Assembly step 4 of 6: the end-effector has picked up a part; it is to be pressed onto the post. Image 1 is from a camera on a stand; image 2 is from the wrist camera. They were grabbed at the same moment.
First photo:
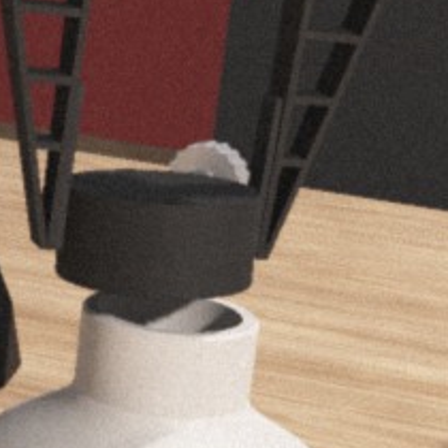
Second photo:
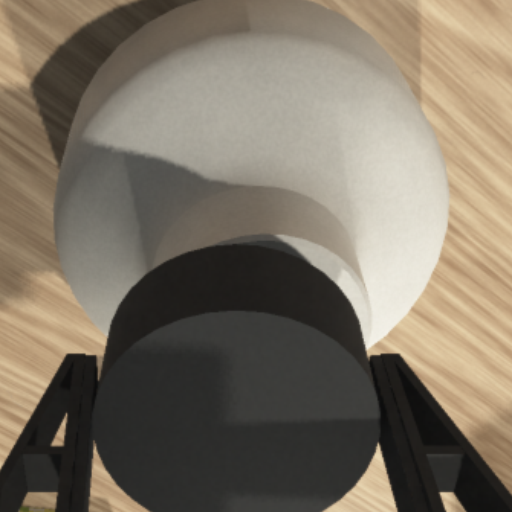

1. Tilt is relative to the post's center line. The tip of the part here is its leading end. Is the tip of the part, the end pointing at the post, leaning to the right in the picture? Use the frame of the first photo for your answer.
Yes
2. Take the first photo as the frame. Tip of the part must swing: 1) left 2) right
1
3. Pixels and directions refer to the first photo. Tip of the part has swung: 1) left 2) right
2
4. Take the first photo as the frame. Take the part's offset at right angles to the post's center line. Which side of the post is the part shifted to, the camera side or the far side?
The camera side, 2 mm.
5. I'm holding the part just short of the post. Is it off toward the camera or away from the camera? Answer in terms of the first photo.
It's off toward the camera.
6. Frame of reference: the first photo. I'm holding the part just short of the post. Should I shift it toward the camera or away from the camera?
I should shift it away from the camera.
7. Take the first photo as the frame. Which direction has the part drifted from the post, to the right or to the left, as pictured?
It has drifted to the left.
